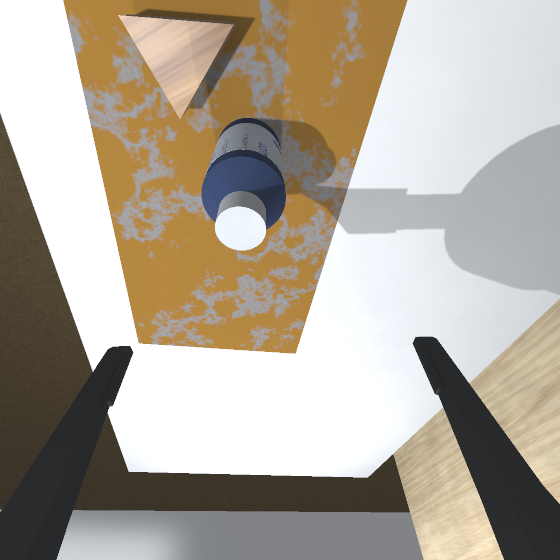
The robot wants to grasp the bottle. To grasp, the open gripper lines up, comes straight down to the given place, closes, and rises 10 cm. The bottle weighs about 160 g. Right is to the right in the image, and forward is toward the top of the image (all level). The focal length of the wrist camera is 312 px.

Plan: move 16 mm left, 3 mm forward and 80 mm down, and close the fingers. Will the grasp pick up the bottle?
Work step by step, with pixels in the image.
Open fingertips: [147, 230] and [337, 226]
Their height above the table: 115 mm
Way in: clear.
The fingers overlap it by 7 mm from their tips.
Width at the pads: 27 mm
Once gripped, the pads press on it about 10° from head-on.
Weight: about 160 g
Center of mass: [246, 177], 4 mm horizontally from the middle of where it's gripped
The pads can hold that.
Answer: Yes

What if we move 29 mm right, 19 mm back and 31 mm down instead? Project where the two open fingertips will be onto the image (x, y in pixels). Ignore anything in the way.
[223, 319] and [437, 313]

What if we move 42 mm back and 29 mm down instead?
[173, 352] and [373, 345]
